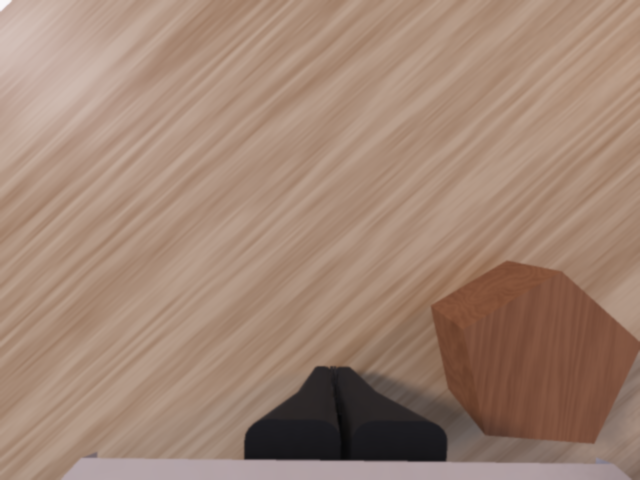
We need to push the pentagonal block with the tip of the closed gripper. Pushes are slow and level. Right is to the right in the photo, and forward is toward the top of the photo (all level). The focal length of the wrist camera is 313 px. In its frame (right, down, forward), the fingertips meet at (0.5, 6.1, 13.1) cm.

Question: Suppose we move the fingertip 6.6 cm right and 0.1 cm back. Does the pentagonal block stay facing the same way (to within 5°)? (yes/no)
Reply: no
